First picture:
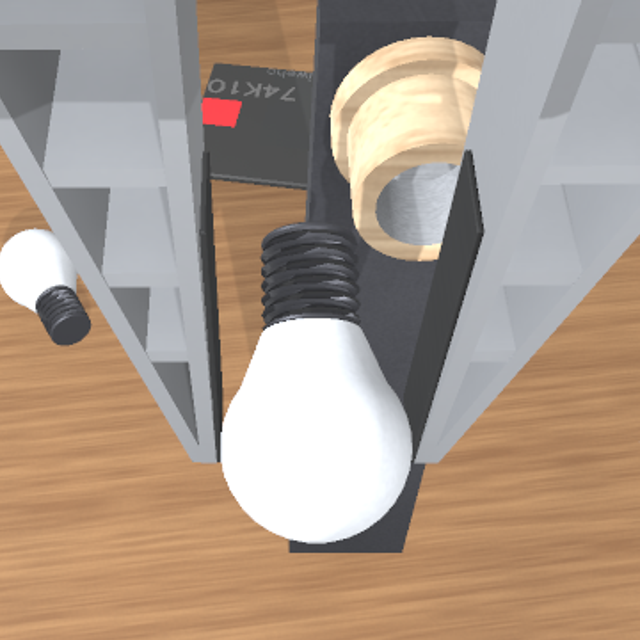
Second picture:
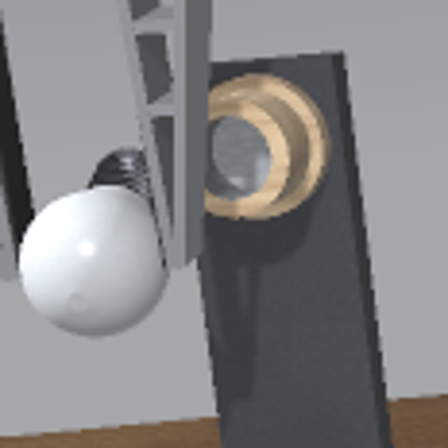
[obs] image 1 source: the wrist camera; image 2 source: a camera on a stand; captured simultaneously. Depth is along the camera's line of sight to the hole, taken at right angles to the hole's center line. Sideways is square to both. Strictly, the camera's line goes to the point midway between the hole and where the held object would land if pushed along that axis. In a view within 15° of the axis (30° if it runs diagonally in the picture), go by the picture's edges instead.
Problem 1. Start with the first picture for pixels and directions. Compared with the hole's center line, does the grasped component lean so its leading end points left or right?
right

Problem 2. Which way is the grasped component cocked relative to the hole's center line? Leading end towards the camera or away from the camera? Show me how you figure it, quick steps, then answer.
If it were straight, the grasped component would be seen about 44° from end-on
It's seen about 67° from end-on
Its rear end leans 67 - 44 = 23° away from the camera, so its leading end points towards the camera
Answer: towards
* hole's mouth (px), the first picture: (430, 205)
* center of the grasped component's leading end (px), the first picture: (308, 240)
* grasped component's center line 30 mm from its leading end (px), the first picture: (316, 483)
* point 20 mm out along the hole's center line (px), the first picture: (448, 330)
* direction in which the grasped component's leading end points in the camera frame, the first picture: [-0.01, -0.98, 0.22]
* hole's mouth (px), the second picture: (230, 158)
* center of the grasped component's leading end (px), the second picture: (132, 179)
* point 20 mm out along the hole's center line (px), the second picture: (192, 174)
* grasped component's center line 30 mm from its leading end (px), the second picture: (88, 279)
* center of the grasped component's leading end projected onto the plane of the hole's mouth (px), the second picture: (140, 176)
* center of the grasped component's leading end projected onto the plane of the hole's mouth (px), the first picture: (307, 216)
